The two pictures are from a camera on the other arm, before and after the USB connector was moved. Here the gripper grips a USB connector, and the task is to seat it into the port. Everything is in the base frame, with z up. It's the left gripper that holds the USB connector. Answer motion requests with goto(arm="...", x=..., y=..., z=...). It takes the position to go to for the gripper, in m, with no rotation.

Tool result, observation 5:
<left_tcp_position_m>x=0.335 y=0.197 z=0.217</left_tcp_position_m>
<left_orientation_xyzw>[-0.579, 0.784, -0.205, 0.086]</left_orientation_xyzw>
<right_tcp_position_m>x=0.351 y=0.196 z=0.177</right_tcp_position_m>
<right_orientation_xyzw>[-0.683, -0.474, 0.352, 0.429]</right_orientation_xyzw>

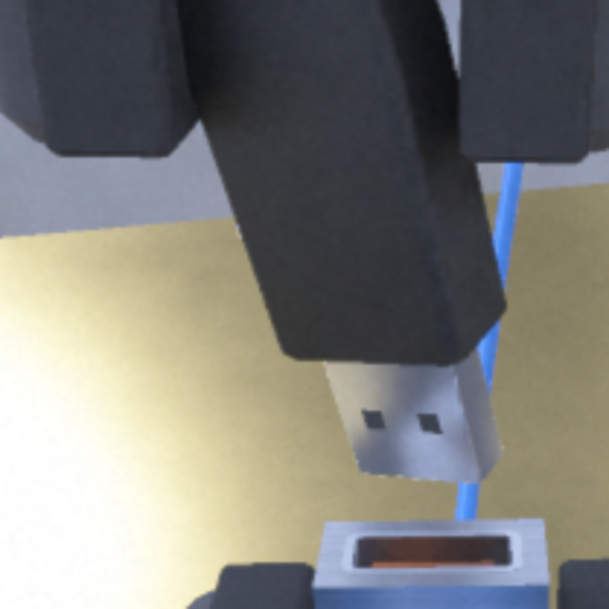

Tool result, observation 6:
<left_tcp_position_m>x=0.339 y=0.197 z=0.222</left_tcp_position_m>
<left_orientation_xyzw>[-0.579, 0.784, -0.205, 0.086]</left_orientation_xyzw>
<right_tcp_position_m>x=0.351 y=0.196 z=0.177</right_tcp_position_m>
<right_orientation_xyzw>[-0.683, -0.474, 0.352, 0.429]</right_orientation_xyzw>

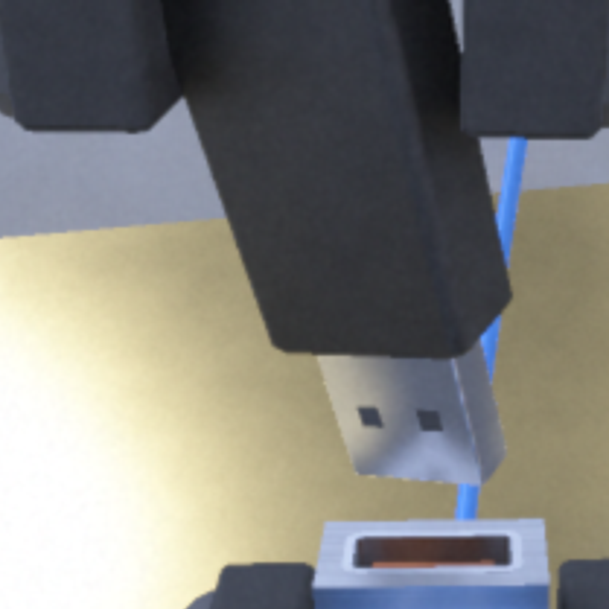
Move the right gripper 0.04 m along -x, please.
goto(arm="right", x=0.311, y=0.196, z=0.177)
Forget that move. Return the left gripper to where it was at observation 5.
goto(arm="left", x=0.335, y=0.197, z=0.217)
